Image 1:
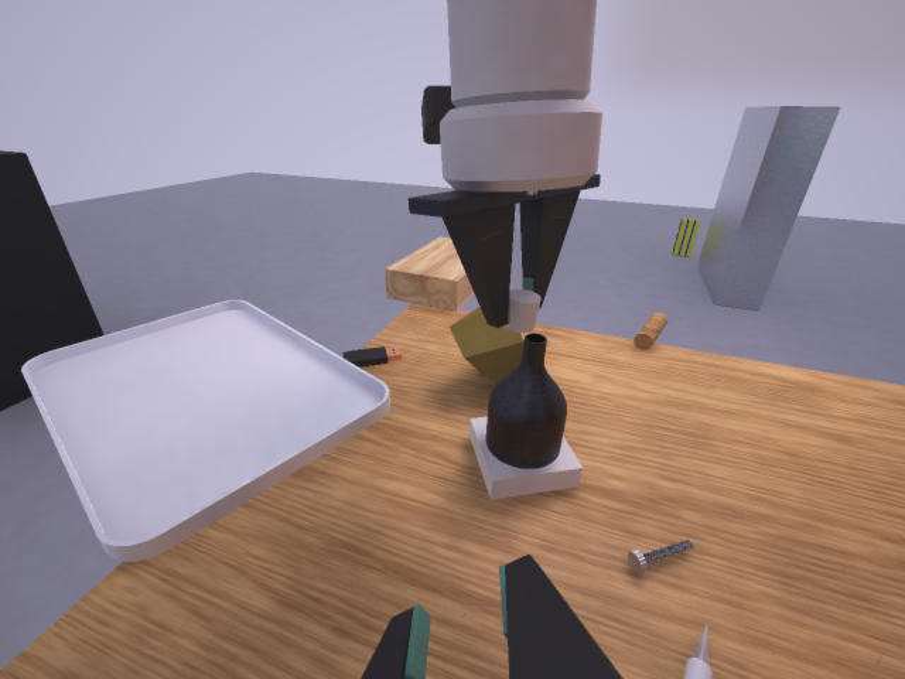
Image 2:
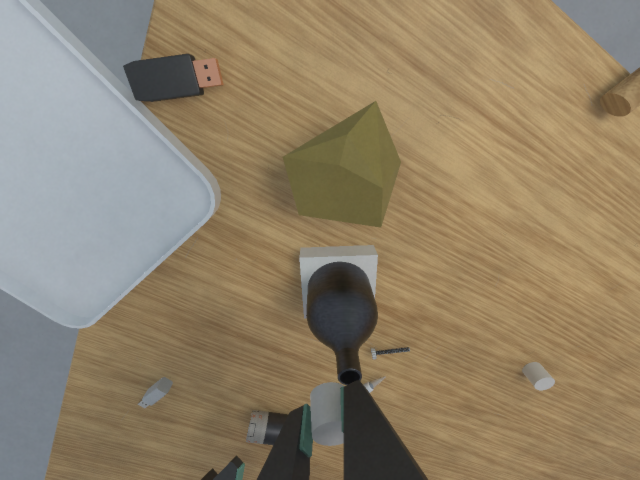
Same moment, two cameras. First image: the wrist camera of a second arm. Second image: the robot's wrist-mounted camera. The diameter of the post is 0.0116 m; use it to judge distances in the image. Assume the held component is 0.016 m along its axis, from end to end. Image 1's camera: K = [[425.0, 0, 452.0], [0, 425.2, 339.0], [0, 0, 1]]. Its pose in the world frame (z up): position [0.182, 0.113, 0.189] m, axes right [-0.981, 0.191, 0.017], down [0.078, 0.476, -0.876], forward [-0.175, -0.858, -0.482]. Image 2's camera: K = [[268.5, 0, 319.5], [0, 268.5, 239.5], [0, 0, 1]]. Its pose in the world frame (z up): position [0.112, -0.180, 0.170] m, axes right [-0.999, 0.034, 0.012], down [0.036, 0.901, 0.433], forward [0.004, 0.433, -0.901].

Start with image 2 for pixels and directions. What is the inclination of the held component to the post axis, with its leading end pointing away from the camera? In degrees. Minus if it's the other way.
-2
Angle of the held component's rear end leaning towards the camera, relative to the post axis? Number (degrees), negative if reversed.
-2
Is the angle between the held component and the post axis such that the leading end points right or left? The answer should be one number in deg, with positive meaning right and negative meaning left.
-4
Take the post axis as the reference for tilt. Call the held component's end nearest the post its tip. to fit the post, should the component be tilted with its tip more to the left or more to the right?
right
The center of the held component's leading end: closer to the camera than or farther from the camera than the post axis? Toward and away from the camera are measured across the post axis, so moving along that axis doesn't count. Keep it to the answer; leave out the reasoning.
closer
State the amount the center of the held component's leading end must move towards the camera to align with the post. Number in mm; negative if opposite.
-1.1
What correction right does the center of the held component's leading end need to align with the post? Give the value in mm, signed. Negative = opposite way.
10.1
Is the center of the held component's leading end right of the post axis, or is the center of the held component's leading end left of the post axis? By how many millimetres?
left, 10.1 mm
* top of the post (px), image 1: (535, 338)
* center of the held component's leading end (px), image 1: (518, 325)
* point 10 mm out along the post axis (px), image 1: (538, 320)
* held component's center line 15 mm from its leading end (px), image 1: (523, 297)
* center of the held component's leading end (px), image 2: (329, 394)
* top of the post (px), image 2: (349, 377)
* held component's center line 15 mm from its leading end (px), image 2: (333, 431)
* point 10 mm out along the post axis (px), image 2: (352, 398)
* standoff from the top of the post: 8.2 mm
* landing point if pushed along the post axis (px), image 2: (328, 377)
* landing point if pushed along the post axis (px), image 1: (516, 339)
